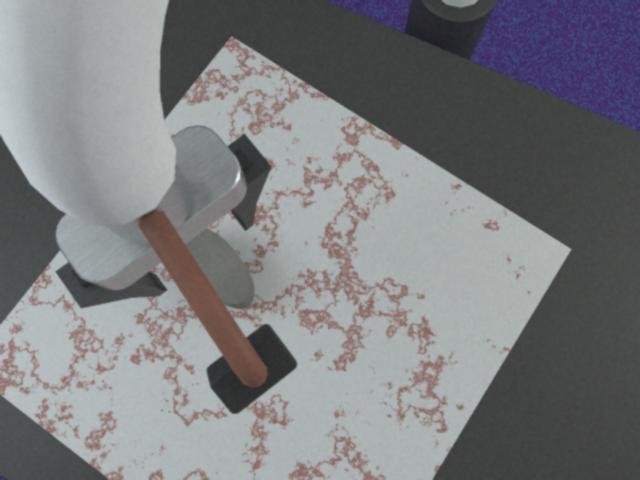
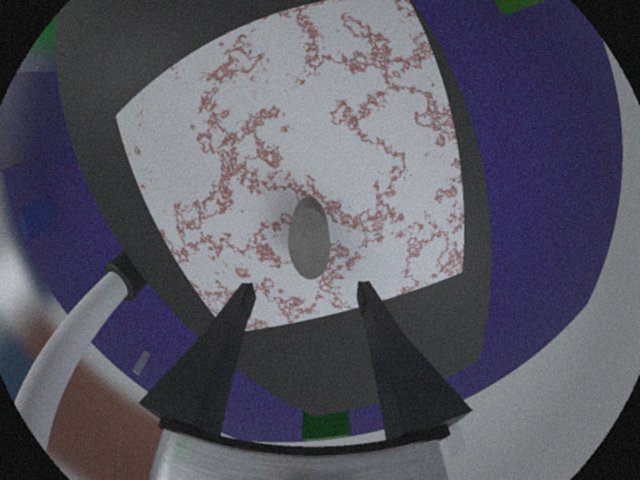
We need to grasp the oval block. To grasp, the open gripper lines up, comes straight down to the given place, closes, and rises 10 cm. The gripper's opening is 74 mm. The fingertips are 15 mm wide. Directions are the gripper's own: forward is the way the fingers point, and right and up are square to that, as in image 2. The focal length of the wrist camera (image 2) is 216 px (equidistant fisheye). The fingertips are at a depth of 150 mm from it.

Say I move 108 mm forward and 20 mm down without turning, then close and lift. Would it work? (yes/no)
yes

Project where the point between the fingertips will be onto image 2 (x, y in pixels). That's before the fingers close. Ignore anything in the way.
(310, 244)

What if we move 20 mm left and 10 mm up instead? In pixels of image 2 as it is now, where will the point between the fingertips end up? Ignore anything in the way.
(275, 280)

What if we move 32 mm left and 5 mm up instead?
(260, 284)

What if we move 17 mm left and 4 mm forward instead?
(281, 286)

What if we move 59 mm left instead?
(227, 289)
